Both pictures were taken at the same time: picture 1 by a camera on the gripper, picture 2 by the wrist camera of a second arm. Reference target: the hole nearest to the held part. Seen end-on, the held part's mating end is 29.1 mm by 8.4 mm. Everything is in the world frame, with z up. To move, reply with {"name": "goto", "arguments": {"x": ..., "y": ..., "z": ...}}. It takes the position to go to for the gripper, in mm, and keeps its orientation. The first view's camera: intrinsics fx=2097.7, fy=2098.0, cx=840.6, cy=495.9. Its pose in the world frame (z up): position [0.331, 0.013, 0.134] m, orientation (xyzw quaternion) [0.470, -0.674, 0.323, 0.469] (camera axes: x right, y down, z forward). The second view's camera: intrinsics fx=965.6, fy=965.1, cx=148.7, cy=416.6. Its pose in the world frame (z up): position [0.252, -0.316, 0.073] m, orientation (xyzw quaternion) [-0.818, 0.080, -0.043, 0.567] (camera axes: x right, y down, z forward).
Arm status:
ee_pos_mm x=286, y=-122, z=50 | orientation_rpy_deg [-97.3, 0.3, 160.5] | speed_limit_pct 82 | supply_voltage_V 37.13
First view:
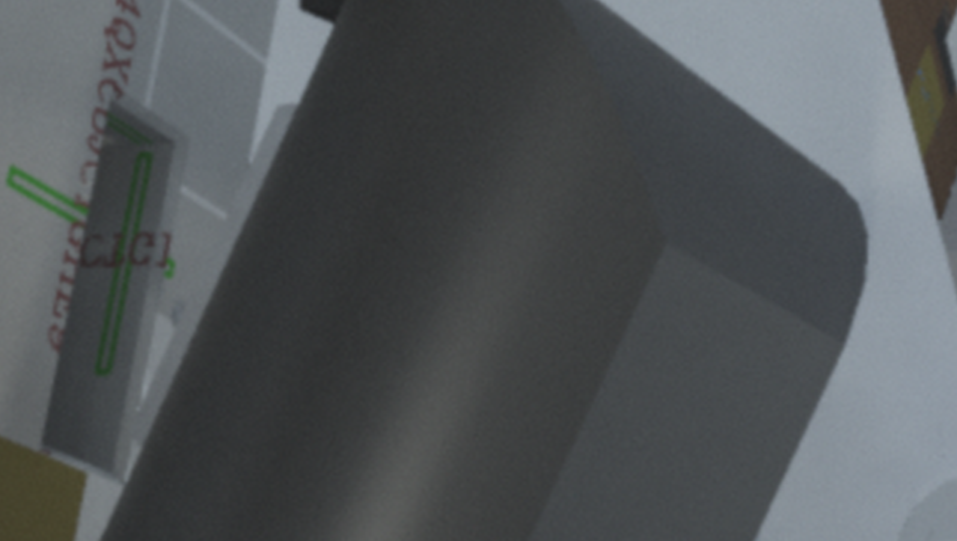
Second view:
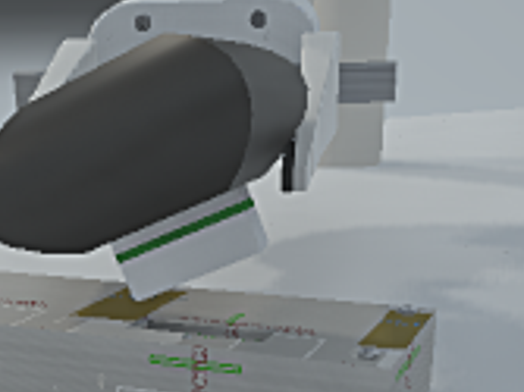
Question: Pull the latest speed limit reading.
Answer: 82%
